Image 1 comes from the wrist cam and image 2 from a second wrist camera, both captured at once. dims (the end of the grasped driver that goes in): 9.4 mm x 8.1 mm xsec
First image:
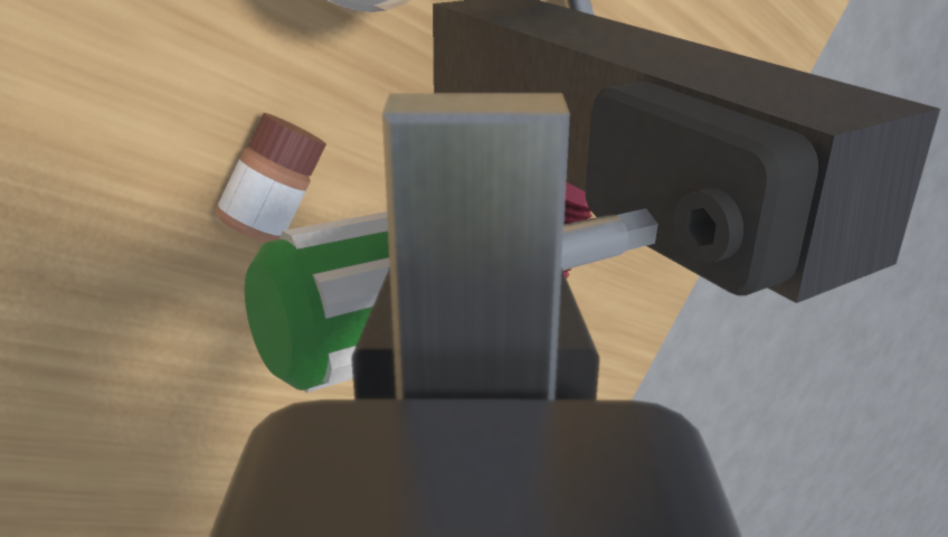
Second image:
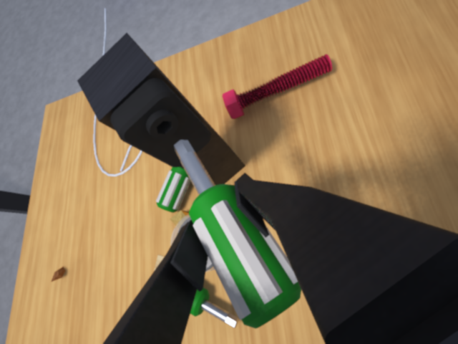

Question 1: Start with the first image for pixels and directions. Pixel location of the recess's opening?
(700, 227)
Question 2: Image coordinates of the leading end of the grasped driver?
(644, 227)
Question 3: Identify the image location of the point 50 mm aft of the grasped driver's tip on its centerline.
(464, 271)
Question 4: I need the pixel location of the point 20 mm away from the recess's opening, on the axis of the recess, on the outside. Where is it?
(634, 247)
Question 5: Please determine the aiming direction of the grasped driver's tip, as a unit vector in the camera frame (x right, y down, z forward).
[0.81, -0.20, 0.55]
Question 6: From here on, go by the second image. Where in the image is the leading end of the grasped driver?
(180, 144)
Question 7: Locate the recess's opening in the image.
(164, 127)
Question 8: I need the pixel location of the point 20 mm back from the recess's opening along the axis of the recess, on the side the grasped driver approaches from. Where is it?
(182, 152)
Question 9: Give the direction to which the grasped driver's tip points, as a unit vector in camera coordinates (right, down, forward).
[-0.49, -0.74, 0.47]
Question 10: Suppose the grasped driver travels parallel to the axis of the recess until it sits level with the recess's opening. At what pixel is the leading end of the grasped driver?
(172, 132)
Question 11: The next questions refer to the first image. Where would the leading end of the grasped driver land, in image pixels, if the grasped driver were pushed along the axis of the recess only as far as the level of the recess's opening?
(677, 217)
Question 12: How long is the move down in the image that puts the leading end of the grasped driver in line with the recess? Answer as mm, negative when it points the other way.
3.7
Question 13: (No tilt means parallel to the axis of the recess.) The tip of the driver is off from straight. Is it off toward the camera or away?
away
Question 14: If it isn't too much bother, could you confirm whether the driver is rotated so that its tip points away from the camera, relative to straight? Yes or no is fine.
Yes
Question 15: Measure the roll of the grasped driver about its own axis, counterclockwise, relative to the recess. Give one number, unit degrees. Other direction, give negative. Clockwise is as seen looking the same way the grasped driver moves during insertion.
1.6
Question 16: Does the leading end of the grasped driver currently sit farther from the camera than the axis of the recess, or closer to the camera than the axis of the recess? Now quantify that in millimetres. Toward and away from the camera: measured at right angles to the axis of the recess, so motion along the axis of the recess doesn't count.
farther, 6.1 mm
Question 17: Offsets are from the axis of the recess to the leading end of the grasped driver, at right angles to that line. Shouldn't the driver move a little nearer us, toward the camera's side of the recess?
Yes
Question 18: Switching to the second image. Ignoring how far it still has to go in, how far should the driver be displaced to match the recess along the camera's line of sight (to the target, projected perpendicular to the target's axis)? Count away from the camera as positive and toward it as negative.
-6.9 mm
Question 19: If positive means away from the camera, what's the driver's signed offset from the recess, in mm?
+6.9 mm
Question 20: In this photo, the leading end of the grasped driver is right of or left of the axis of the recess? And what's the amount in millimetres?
right, 1.8 mm
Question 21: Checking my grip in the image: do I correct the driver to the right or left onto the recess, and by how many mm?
Left, 1.8 mm
